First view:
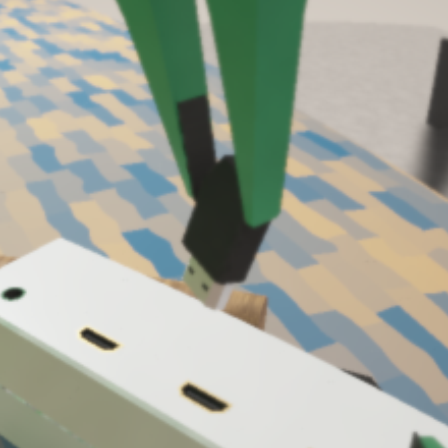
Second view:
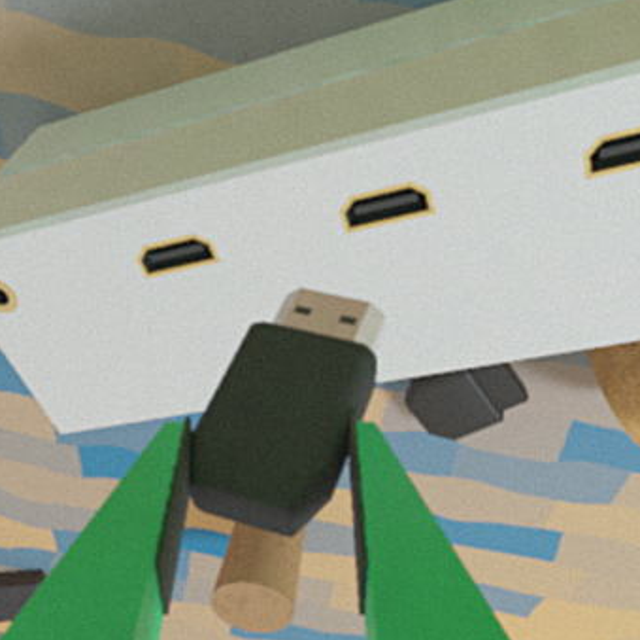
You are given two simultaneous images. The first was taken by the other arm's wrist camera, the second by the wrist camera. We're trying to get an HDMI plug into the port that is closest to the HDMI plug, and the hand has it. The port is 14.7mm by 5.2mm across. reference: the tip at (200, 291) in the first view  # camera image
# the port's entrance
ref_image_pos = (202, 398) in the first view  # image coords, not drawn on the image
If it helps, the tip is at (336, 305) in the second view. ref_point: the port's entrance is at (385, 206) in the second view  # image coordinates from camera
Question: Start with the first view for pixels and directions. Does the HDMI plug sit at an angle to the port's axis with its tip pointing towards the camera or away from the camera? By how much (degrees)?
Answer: 4° away

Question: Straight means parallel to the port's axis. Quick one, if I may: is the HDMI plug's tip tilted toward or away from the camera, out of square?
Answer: Away

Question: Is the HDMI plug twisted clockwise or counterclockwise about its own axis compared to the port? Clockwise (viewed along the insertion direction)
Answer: clockwise

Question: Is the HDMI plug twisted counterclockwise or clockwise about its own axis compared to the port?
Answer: clockwise

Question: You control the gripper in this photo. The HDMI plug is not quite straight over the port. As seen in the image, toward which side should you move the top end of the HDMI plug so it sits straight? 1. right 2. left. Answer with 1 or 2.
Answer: 2

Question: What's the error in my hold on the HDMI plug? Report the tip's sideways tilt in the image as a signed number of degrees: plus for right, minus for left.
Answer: -16°

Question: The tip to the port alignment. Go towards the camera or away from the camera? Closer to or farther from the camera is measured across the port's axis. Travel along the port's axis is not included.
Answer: away

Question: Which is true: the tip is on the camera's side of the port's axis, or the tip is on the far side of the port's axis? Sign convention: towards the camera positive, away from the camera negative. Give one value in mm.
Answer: 7

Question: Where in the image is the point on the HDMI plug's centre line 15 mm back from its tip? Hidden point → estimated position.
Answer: (220, 240)

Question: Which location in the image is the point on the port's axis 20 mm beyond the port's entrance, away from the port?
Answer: (206, 340)

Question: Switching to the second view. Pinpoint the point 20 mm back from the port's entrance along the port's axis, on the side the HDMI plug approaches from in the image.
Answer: (376, 267)

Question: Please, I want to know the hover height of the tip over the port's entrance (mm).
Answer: 39

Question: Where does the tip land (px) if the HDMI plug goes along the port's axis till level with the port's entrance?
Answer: (362, 175)

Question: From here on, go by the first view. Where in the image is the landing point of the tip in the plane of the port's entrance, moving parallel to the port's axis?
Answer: (194, 414)

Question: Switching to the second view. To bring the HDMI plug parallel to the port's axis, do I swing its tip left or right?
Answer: left
